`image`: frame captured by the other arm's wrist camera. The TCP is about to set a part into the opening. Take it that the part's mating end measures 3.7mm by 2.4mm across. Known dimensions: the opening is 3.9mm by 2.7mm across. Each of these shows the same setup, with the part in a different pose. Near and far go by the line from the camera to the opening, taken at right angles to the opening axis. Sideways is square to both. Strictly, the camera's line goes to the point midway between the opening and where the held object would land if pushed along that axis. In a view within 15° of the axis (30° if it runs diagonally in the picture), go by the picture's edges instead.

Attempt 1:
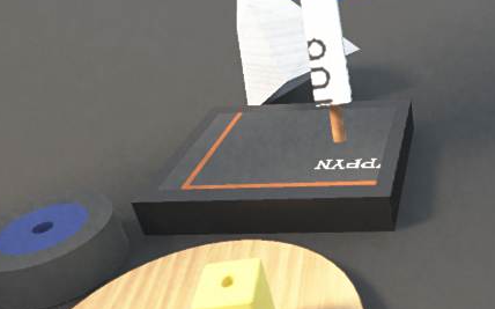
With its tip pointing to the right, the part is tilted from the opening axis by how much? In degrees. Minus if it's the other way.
-4
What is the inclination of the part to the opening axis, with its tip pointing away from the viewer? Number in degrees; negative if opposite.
-21
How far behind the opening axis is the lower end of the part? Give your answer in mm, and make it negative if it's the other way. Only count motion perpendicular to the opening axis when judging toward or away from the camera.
7.9
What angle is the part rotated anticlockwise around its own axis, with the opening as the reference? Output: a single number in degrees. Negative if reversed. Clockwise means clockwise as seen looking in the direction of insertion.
1
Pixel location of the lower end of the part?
(340, 141)

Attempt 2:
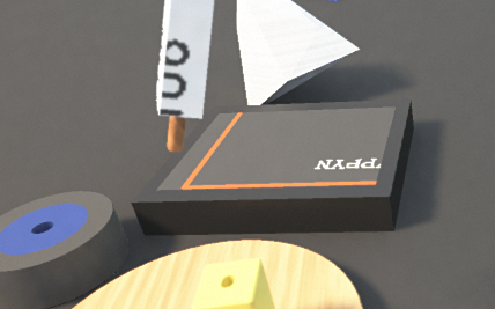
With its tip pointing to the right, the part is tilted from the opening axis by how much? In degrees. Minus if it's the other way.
-20
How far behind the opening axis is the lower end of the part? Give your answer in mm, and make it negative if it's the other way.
2.5
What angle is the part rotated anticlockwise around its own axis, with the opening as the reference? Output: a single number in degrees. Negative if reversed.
18
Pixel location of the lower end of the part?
(174, 147)

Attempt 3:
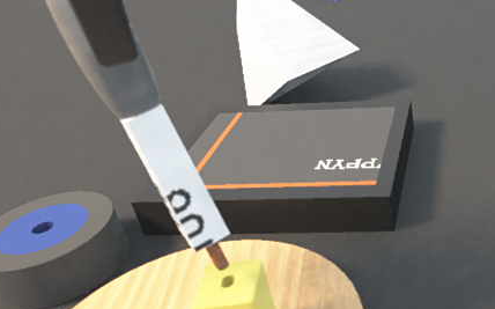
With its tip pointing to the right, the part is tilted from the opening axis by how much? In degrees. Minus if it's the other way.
7
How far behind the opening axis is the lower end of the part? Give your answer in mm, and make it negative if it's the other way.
-1.0
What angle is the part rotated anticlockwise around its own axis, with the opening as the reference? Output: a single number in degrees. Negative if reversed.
32
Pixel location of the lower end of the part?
(222, 265)

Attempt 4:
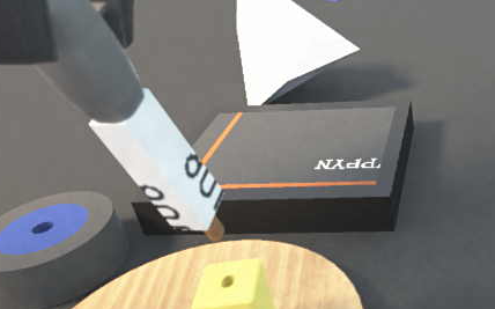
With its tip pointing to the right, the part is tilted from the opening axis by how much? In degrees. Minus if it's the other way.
12
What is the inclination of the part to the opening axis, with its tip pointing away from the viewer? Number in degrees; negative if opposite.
15
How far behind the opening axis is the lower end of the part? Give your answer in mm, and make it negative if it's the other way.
1.6
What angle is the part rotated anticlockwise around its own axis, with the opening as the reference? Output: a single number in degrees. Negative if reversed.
-17
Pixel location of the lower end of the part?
(217, 233)

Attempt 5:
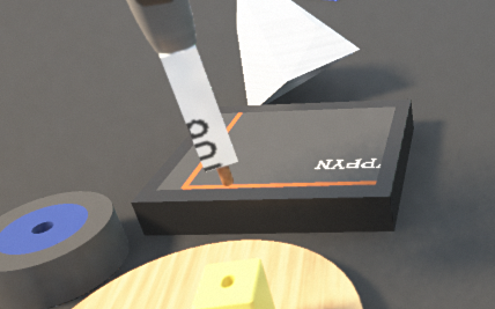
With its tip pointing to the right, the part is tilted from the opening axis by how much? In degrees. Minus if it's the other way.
3
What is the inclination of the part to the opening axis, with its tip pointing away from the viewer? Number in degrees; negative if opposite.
13
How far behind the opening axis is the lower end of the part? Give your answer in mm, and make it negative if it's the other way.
17.3
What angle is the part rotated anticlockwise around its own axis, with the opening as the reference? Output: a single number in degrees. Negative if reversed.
19
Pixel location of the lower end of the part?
(227, 180)

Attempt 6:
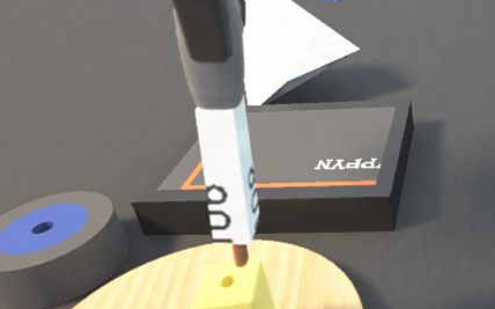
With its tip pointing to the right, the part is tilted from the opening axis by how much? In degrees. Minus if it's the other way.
-7
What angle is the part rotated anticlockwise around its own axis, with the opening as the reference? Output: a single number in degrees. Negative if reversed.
-4
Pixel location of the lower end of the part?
(242, 262)

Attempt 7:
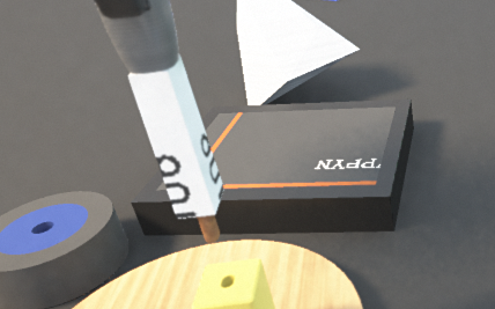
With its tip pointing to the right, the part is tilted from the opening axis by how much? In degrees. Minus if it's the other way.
0
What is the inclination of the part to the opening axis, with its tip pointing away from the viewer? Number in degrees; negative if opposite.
0
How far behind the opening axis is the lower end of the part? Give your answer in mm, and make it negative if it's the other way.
0.0
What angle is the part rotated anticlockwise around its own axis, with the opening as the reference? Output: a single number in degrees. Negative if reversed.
0
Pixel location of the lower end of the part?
(212, 237)

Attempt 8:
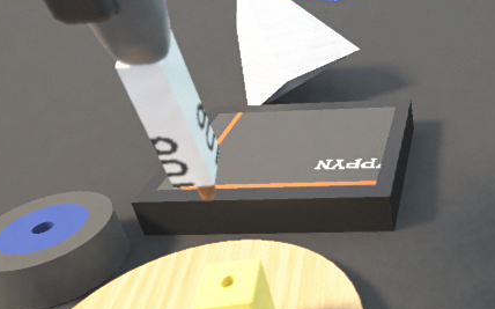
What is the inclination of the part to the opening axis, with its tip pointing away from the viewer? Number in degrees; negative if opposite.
21
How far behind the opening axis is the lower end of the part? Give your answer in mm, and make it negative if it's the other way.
1.0
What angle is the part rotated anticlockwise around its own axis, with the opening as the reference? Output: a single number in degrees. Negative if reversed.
0
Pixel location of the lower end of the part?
(209, 193)
